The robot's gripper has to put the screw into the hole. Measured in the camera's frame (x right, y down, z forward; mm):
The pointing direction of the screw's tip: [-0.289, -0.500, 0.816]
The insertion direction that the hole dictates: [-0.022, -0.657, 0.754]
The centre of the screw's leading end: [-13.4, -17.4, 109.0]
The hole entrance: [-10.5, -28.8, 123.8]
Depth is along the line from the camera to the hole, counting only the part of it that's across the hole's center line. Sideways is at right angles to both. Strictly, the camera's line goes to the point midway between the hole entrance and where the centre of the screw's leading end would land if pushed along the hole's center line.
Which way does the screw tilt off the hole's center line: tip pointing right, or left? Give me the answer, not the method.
left
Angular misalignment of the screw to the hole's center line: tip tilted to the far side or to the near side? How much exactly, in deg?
far side, 12°
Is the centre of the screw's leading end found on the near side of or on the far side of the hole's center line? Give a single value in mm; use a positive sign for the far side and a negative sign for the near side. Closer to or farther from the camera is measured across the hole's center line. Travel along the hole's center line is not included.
-0.6
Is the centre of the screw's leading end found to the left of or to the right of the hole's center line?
left
